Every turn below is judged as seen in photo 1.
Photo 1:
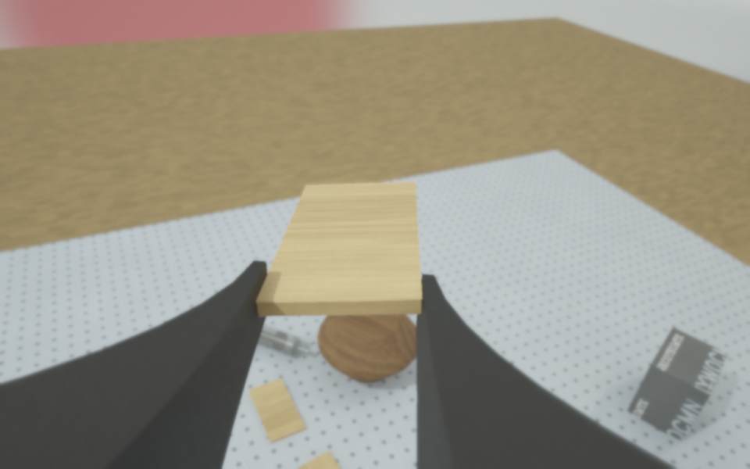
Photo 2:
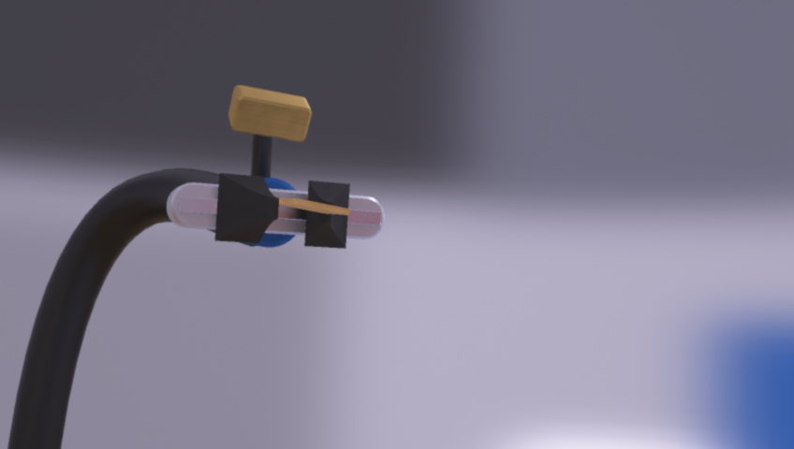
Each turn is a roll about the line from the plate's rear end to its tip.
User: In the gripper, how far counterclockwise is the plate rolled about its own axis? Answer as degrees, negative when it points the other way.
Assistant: +7
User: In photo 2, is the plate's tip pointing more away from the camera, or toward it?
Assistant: Toward
